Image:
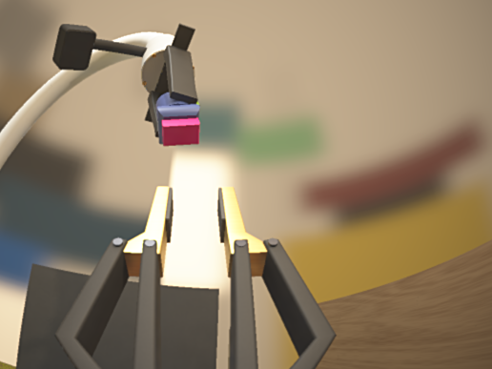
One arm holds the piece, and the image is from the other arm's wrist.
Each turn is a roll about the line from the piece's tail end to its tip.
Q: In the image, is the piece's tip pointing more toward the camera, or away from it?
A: toward

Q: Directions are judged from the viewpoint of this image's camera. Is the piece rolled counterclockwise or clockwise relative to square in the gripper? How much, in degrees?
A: 20° counterclockwise

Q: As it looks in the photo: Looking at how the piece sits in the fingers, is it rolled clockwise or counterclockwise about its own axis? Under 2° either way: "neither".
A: counterclockwise
